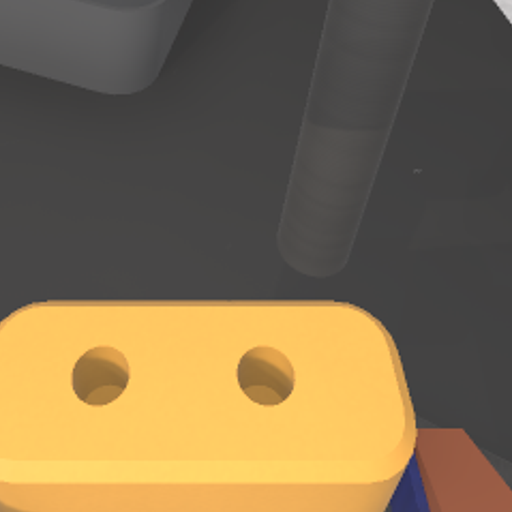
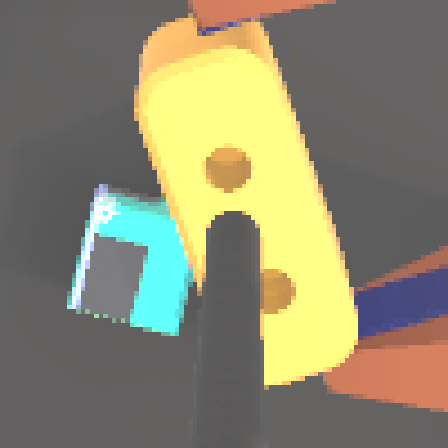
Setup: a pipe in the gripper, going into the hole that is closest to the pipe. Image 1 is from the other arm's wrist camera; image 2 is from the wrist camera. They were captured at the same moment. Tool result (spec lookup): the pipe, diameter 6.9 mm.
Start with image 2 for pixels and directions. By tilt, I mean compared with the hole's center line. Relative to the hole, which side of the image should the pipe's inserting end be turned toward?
Left

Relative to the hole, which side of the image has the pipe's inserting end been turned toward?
Right

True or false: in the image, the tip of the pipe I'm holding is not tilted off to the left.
True

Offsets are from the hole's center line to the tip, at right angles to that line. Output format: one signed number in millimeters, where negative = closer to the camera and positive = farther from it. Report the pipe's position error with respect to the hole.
-2.7

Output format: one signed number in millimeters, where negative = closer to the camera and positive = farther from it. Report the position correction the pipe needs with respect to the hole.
2.7

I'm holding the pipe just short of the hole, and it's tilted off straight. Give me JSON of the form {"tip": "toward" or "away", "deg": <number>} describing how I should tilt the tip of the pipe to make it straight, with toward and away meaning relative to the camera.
{"tip": "toward", "deg": 3.2}
